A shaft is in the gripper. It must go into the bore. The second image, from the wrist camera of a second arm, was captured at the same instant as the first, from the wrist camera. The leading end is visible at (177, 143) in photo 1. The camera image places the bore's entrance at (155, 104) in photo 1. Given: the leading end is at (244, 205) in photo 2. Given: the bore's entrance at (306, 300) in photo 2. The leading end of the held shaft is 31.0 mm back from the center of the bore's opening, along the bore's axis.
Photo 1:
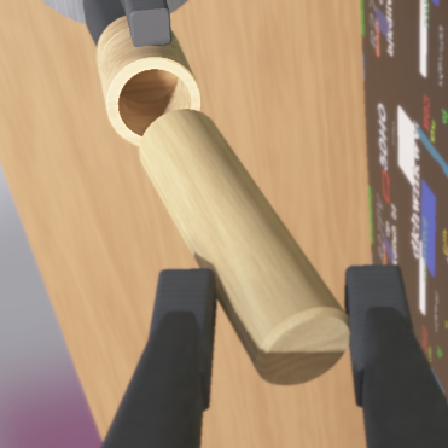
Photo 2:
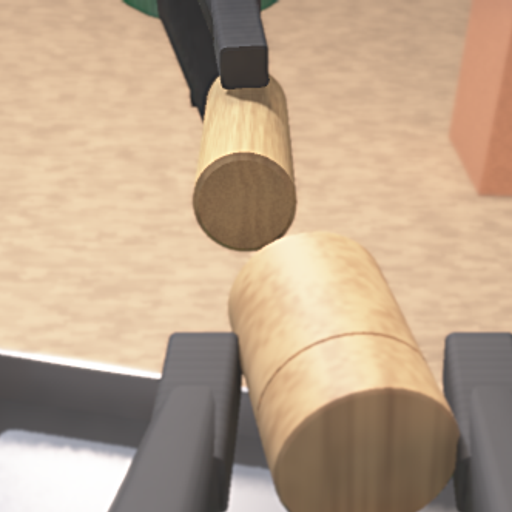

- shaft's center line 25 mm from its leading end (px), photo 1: (221, 213)
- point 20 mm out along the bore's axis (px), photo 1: (166, 138)
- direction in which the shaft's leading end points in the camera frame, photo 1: [-0.41, -0.65, 0.65]
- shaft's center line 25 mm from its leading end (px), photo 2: (246, 159)
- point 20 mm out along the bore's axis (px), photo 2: (279, 229)
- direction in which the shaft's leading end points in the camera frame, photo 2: [0.07, 0.48, -0.87]
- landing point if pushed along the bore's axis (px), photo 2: (281, 311)
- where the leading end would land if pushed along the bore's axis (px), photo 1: (158, 89)
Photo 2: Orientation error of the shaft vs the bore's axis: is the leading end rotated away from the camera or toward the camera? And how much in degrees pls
12 degrees toward
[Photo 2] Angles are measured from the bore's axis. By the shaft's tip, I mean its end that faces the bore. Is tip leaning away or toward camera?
toward
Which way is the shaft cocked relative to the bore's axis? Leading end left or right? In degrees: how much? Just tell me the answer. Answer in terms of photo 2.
6 degrees left
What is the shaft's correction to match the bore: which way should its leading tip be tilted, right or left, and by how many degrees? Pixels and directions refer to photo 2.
Right, 6 degrees
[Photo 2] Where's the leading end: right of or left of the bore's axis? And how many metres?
0.0039 m left
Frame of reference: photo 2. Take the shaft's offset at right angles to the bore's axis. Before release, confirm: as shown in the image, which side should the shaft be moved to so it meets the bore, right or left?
Right
